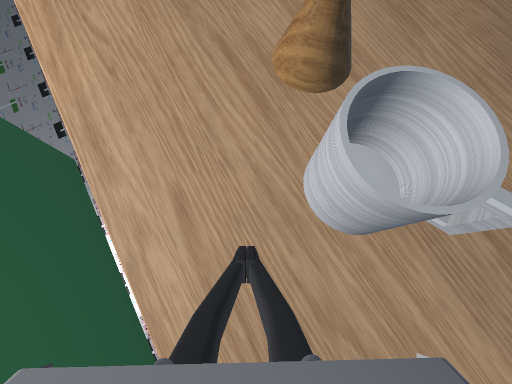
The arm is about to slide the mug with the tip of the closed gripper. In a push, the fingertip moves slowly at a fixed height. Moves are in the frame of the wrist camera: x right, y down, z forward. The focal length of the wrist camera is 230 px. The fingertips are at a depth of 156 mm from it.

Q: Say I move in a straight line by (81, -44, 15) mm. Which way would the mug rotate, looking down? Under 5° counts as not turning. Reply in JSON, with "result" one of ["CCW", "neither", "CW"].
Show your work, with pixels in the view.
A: The push goes from (246, 255) to (356, 191).
In the view, it goes mostly right.
The center of mass is at (381, 174). Projected to the push's height, it's at (365, 185).
The push's line passes through the center of mass.
Pushing right, through the center of mass, slides it with almost no turn.
Answer: {"result": "neither"}
